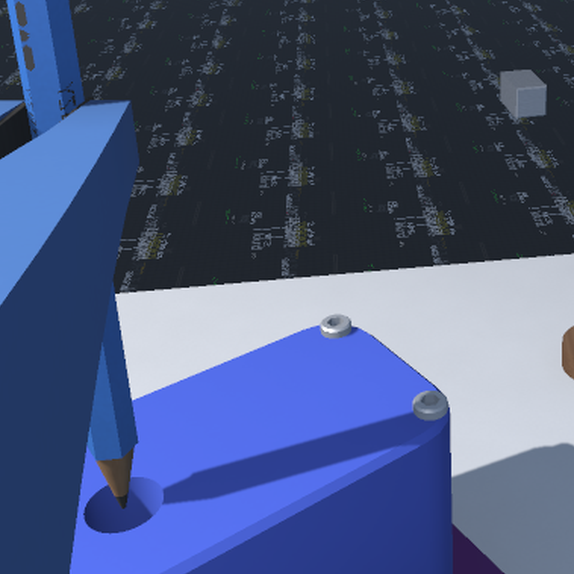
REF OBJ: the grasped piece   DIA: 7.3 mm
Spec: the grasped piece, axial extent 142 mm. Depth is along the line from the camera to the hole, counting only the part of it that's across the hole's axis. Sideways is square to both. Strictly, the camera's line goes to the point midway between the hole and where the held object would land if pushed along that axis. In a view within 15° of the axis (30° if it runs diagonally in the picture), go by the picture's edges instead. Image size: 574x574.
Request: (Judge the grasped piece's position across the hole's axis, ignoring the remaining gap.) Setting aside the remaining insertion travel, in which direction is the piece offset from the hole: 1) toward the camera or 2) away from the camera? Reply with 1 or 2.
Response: 1
